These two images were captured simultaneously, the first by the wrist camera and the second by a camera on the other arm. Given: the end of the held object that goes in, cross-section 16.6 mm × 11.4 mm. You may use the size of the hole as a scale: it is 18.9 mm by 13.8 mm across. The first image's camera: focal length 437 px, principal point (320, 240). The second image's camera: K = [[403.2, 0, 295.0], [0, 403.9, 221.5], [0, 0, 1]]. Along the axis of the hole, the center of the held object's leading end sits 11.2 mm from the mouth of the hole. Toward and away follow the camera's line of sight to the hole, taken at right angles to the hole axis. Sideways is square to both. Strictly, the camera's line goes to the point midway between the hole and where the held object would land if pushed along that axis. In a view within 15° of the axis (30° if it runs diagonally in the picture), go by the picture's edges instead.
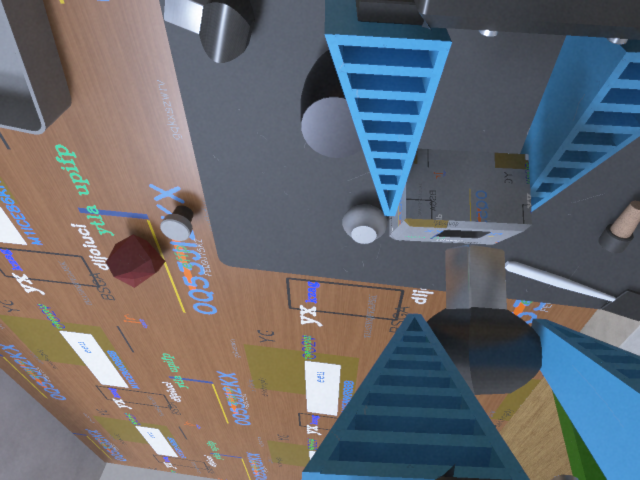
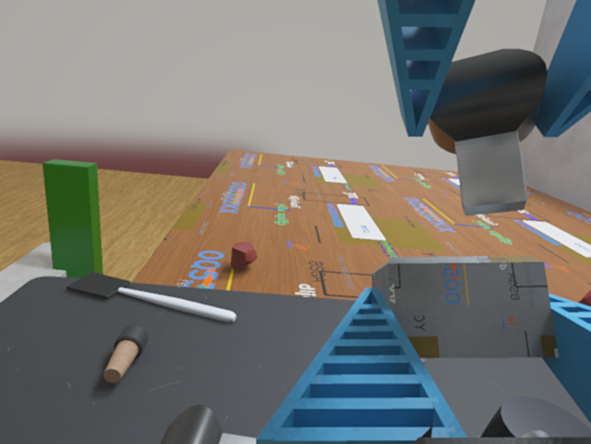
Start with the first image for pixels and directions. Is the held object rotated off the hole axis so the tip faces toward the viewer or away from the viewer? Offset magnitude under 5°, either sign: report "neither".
neither
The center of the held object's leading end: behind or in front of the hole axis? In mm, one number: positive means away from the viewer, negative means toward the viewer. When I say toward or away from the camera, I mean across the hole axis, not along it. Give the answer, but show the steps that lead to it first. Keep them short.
The first image: tip at (474, 249), hole at (462, 234)
The second image: tip at (494, 208), hole at (445, 261)
Let g be the gap along the axis, d the offset away from the first image's camera, and s the offset to the right in the first image
s ≈ 4.1 mm
In the first image it looks 5.3 mm out along the axis: 0.98 g + 0.21 d = 5.3
In the second image it looks 14.4 mm across the axis (right is positive): -0.64 d - 0.76 s = 14.4
Solving: g = 11.3 mm, d = -27.4 mm
Final answer: -27.4
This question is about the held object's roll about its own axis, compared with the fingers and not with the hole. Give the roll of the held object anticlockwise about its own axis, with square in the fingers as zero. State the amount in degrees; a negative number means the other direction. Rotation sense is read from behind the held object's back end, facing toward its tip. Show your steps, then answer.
Across its tip, its midline runs from (462, 251) to (486, 247)
Square in the fingers, that would run from (469, 252) to (480, 246)
So it's rolled about 27° clockwise
Final answer: -27
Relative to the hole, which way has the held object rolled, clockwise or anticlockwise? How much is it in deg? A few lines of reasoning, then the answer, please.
Across its tip, its midline runs from (462, 251) to (486, 247)
Matched to the hole, that would run from (468, 251) to (480, 246)
So it's rolled about 24° clockwise
Final answer: clockwise, 24°
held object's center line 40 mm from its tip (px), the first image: (478, 370)
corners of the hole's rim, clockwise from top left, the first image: (434, 236), (445, 229), (492, 231), (478, 238)
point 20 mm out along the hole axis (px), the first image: (463, 283)
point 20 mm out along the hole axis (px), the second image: (440, 205)
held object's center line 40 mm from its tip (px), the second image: (478, 84)
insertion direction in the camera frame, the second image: [0.01, 0.97, -0.23]
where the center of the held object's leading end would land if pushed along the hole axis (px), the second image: (498, 247)
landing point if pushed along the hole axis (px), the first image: (473, 217)
